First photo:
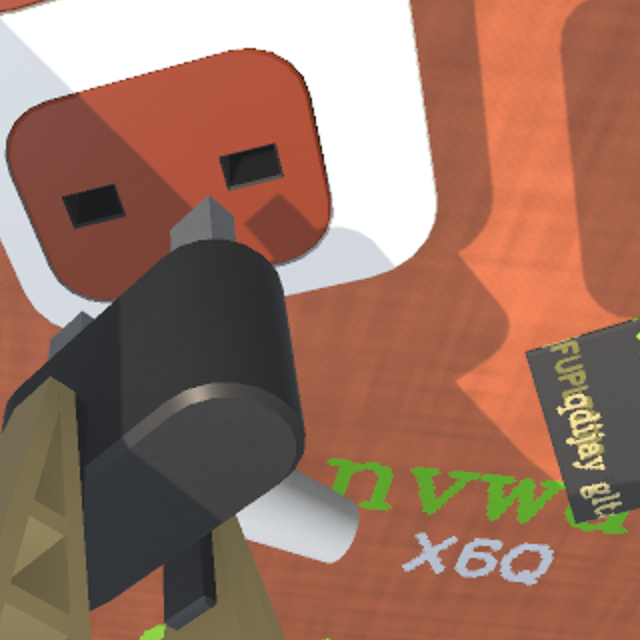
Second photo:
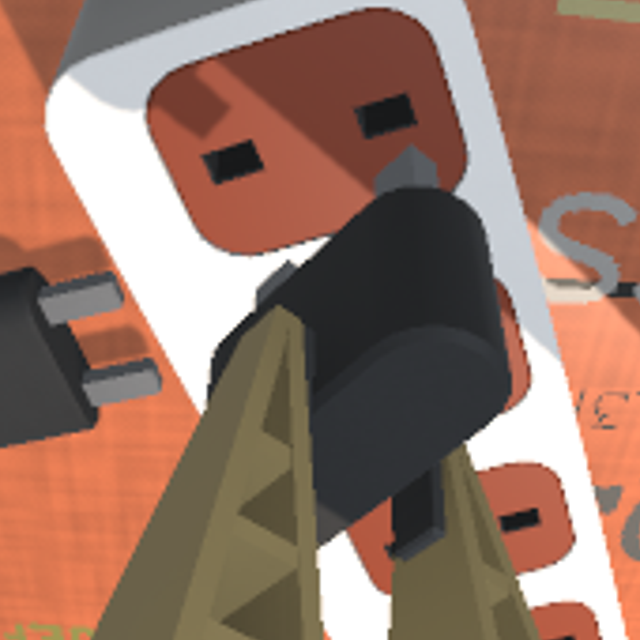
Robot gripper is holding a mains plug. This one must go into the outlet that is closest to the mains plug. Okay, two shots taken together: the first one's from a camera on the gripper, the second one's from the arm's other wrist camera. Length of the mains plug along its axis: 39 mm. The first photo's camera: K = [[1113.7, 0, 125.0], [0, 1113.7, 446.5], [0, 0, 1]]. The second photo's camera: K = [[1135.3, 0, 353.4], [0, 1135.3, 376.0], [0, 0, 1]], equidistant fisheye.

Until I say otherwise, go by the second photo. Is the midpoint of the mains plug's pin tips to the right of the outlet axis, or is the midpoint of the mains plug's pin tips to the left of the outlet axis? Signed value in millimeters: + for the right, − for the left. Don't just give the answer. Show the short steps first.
Leading end at (341,226), outlet at (308,139)
Gap along the axis ≈ 21.2 mm
Pushed straight in, it lands at (335,138)
Its miss has a component of 27.1 px to the right
Scale that way ≈ 7.34 px/mm
Offset = 27.1 / 7.34 = 3.7 mm
Answer: 3.7

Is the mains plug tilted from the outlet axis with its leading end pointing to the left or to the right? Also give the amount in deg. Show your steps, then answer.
Leading end at (341,226)
30 mm back along its center line: (343,396)
If it were straight, that would be at (354,394)
The difference has a component of 10.8 px to the left
At about 9.91 px/mm, that's 10.8 / 9.91 = 1.1 mm
Its tail end leans asin(1.1 / 30) = 2° that way, so its leading end points to the right
Answer: right, 2°

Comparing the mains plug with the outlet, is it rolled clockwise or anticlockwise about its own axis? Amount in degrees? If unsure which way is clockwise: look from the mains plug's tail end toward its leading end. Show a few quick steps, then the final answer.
Across its leading end, its midline runs from (329,217) to (354,235)
Matched to the outlet, that would run from (336,213) to (346,238)
So it's rolled about 31° anticlockwise
Answer: anticlockwise, 31°

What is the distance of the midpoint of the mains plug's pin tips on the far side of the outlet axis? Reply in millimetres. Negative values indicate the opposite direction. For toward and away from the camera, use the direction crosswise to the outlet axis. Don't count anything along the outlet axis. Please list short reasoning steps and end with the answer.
The second photo: leading end at (341,226), outlet at (308,139)
The first photo: leading end at (137,278), outlet at (171,187)
Let g be the gap along the axis, d the offset away from the second photo's camera, and s the offset to the right in the second photo
s ≈ 3.7 mm
In the second photo it looks 10.7 mm out along the axis: 0.5 g + 0.87 d - 0.02 s = 10.7
In the first photo it looks 10.8 mm out along the axis: 0.51 g - 0.86 d + 0.03 s = 10.8
Solving: g = 21.2 mm, d = 0.2 mm
Answer: 0.2

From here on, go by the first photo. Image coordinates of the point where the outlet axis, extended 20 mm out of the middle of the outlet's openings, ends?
(168,273)

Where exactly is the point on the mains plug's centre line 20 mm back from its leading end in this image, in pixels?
(136,385)

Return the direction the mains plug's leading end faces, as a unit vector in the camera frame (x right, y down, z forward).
[0.01, -0.69, 0.72]

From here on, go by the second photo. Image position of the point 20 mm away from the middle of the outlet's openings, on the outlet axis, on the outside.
(311,221)

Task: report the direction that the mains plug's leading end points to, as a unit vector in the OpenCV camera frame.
[-0.01, -0.67, 0.74]

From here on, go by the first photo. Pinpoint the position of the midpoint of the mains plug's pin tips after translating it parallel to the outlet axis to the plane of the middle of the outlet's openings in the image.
(144,186)
